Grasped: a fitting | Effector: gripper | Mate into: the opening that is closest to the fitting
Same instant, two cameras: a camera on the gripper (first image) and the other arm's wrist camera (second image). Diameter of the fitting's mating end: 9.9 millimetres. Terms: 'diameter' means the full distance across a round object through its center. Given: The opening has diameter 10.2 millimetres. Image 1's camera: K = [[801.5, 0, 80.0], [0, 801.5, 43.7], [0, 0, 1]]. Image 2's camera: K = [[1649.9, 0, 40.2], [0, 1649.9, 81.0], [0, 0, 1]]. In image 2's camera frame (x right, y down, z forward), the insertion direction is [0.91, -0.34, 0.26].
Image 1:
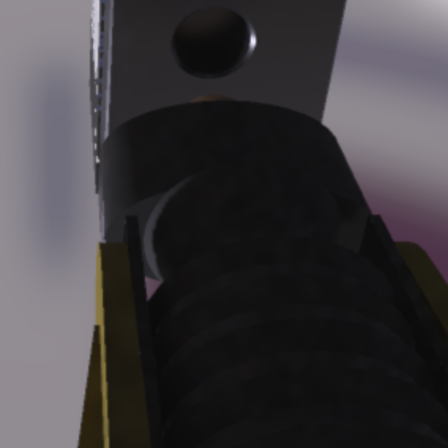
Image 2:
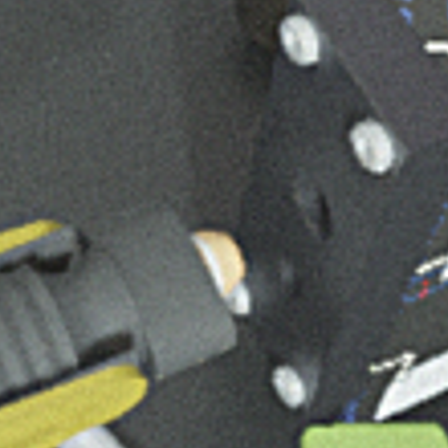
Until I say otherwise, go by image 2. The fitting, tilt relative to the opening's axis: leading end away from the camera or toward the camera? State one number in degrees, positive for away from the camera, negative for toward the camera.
1
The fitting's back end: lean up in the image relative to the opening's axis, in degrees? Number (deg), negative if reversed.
0
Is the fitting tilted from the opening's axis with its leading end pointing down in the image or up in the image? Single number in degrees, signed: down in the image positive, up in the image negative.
0
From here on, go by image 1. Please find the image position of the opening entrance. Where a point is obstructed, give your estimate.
(213,43)
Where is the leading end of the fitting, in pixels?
(210,119)
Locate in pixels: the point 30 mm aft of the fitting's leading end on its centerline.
(266,330)
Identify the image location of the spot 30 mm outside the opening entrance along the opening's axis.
(262,192)
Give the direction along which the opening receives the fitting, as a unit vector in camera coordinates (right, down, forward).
[-0.02, -0.50, 0.87]
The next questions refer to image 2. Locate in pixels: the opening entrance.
(312,205)
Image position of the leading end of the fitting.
(230,256)
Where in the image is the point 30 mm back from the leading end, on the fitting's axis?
(50,332)
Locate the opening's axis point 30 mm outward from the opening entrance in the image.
(139,277)
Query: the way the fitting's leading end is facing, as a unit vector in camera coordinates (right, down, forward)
[0.90, -0.34, 0.27]
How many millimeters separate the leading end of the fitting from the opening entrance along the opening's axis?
16 mm
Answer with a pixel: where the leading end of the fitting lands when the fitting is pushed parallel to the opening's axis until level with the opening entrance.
(323,217)
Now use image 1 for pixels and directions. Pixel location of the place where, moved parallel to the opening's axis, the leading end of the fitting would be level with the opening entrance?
(191,49)
